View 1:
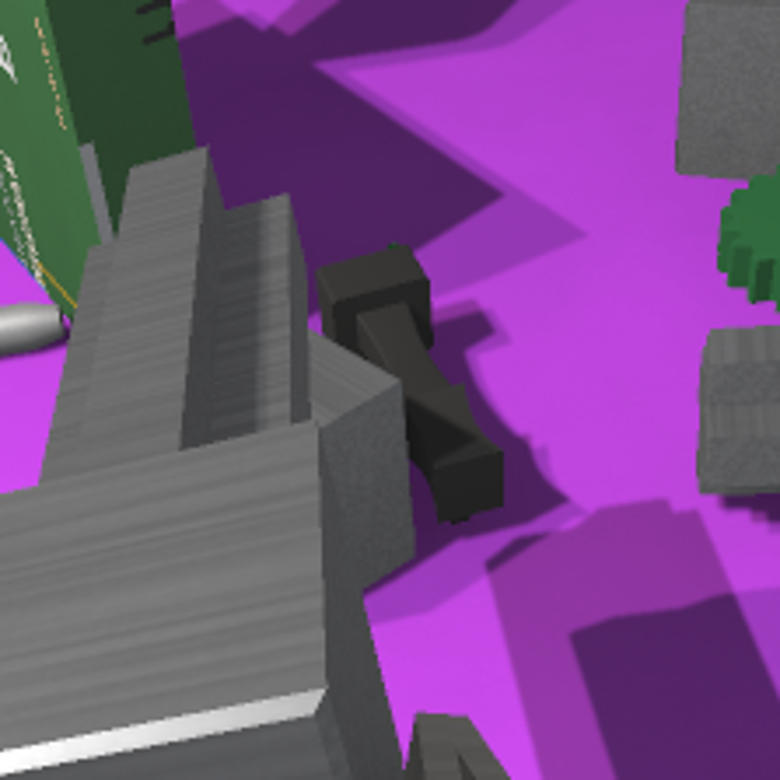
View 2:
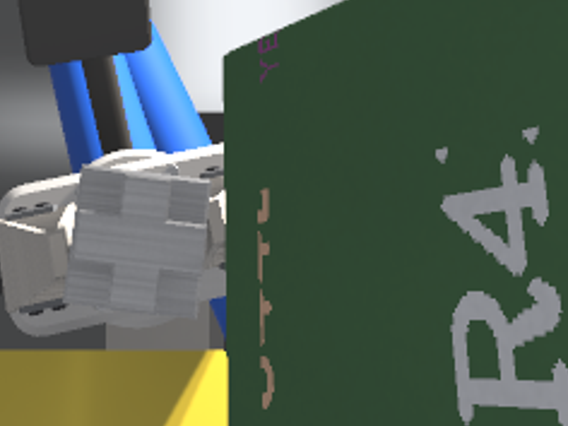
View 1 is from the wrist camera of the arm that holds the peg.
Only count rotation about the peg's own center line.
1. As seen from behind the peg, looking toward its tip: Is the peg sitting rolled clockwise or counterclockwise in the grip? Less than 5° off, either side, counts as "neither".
counterclockwise

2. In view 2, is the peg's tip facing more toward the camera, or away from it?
toward

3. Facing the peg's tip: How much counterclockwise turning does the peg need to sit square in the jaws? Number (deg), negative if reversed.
18
